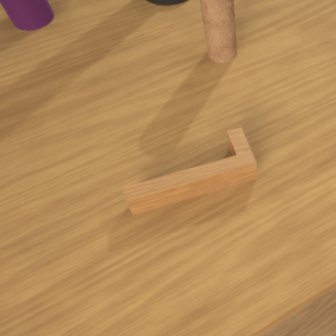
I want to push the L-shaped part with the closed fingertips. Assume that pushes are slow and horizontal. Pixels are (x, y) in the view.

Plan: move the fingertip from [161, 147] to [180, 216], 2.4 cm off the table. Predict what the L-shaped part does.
It slides, and turns counterclockwise by about 40° (seen from above).
